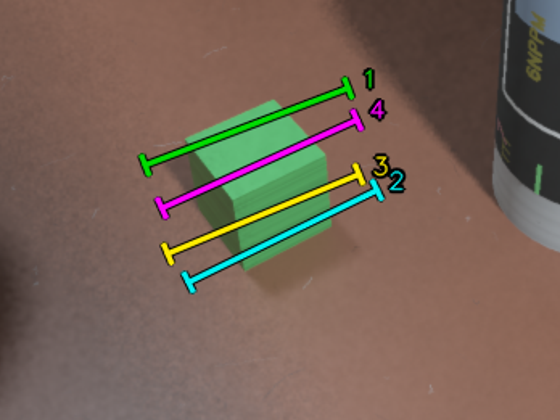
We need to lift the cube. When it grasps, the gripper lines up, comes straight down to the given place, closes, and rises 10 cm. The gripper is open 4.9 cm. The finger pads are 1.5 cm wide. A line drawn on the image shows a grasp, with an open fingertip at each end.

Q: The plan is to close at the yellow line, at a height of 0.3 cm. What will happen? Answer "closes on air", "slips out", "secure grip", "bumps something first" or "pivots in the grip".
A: secure grip
